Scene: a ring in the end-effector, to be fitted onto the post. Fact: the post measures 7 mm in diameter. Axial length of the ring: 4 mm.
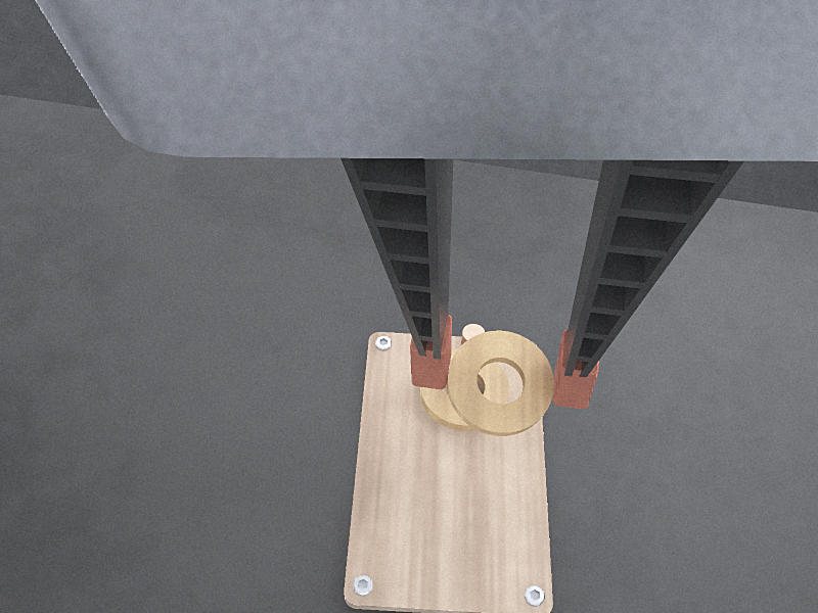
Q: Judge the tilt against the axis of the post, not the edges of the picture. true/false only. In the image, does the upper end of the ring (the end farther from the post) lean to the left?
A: false
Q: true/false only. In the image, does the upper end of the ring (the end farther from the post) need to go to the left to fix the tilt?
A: true
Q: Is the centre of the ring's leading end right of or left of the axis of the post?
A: right
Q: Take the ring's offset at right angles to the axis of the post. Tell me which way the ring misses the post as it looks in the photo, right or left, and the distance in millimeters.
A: Right, 10.4 millimeters
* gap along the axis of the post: 3.7 mm
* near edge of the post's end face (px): x=471, y=342
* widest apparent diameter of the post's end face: 23 px
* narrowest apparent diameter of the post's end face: 18 px
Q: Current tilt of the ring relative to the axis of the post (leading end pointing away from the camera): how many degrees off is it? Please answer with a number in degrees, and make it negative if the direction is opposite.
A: 13
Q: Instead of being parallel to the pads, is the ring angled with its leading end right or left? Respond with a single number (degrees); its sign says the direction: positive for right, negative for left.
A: -6
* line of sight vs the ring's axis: 19°
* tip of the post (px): x=473, y=333
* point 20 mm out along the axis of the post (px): x=480, y=293
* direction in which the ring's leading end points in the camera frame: [-0.03, 0.39, 0.92]
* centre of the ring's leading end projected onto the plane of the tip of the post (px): x=497, y=391
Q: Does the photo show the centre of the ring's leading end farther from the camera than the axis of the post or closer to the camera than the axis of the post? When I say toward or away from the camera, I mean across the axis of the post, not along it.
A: closer
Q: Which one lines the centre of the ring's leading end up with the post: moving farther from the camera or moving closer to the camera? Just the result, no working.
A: farther
